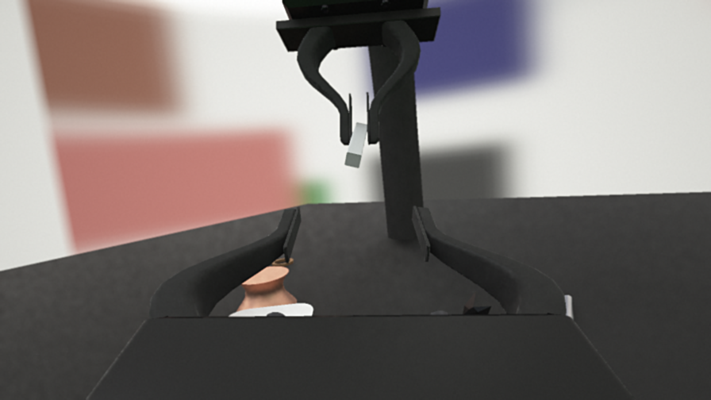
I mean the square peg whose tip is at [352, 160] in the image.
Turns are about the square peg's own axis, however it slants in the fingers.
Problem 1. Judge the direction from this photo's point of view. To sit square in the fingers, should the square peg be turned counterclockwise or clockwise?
Counterclockwise
